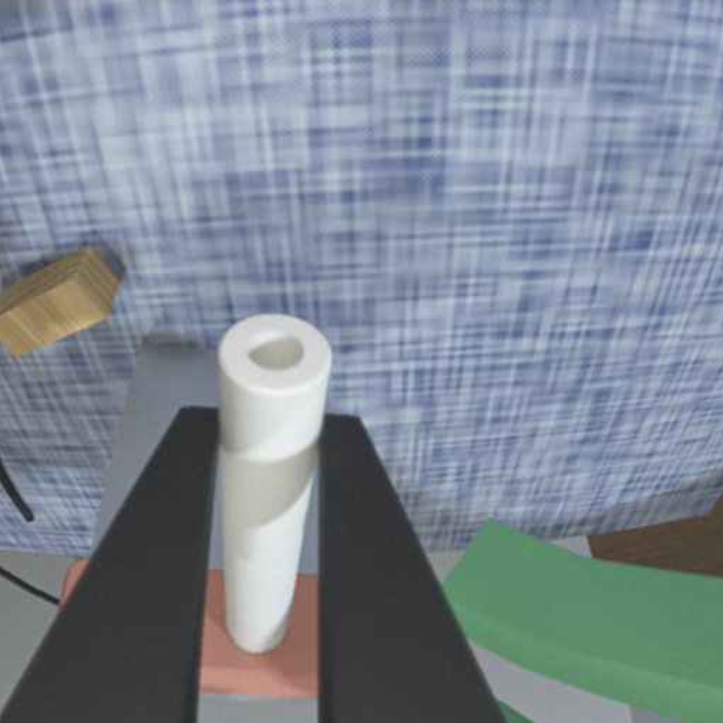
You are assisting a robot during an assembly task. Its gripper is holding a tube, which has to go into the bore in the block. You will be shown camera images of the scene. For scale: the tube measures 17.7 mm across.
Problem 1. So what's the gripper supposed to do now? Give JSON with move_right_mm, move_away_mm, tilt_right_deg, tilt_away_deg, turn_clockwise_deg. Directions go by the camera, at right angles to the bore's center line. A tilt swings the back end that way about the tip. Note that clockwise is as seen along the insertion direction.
{"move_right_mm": 0.1, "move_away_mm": 0.0, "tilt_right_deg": -1, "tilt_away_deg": 0, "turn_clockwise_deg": 0}

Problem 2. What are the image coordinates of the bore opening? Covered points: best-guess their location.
(257, 626)

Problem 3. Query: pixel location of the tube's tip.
(256, 626)

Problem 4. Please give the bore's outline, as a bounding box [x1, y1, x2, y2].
[226, 599, 287, 653]

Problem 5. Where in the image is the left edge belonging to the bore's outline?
(226, 624)

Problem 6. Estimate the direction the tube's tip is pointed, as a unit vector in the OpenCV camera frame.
[-0.10, 0.77, 0.63]

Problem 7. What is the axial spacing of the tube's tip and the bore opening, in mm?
0.3 mm

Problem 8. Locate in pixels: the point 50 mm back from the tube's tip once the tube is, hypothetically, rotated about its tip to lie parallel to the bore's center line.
(259, 549)

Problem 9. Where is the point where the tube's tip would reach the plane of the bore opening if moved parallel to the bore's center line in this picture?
(256, 626)
